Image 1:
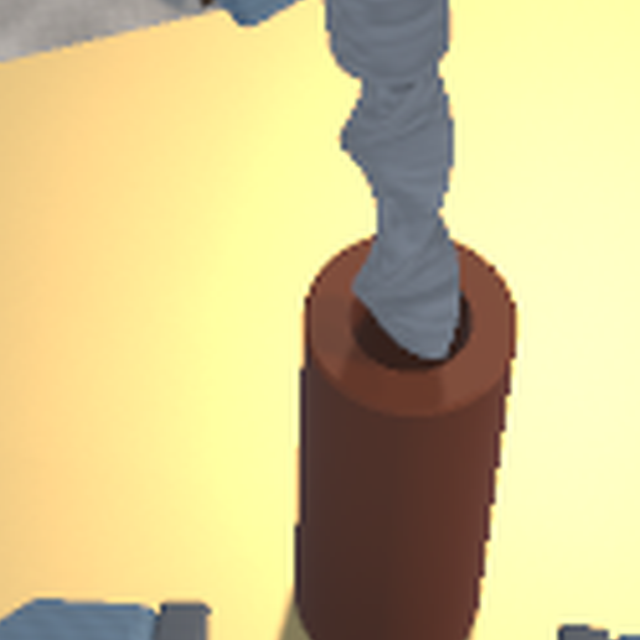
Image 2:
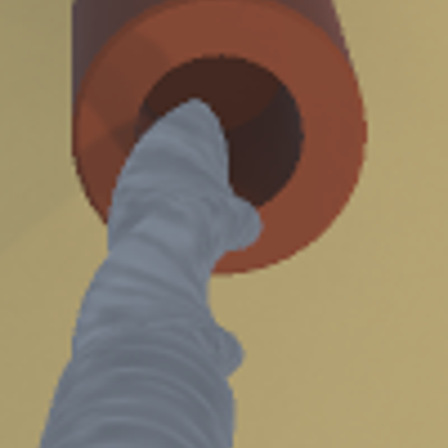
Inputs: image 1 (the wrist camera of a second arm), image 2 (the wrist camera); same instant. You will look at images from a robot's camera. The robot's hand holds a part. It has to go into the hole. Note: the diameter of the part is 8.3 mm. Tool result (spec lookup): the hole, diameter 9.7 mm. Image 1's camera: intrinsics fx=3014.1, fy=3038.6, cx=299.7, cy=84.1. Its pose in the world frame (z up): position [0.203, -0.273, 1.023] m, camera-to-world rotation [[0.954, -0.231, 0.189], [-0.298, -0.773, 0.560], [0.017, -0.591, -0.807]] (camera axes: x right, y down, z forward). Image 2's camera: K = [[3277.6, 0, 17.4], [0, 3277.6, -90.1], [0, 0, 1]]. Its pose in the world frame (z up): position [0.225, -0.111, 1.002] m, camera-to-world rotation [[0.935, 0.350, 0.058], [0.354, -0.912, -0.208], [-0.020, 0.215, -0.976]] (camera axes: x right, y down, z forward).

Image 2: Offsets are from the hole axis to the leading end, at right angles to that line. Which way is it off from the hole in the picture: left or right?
Left

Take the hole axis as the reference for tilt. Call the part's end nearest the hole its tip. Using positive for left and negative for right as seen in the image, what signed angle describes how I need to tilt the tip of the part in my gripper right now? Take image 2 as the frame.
5°

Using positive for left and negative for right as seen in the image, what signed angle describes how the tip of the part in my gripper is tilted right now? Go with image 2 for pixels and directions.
-5°

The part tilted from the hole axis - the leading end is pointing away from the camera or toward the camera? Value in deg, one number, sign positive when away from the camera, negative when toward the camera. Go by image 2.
1

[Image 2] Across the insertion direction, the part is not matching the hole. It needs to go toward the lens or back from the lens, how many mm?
Toward the lens, 1.0 mm.

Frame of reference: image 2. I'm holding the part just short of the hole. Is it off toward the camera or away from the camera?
It's off away from the camera.
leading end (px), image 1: (408, 321)
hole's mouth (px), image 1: (410, 318)
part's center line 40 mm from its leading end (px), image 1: (388, 26)
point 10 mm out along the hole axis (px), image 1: (416, 248)
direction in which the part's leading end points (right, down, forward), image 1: [0.06, 0.55, 0.83]
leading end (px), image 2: (196, 169)
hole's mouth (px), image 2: (219, 136)
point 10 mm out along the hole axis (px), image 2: (226, 188)
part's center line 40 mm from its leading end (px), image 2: (142, 420)
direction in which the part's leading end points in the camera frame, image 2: [0.11, -0.20, 0.97]
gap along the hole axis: 2.5 mm
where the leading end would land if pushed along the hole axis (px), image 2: (194, 156)
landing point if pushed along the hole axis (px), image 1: (407, 338)

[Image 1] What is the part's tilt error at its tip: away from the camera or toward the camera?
The tip is off by 3° away from the camera.

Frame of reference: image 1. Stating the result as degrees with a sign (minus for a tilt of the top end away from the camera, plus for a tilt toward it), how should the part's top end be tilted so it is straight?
-3°
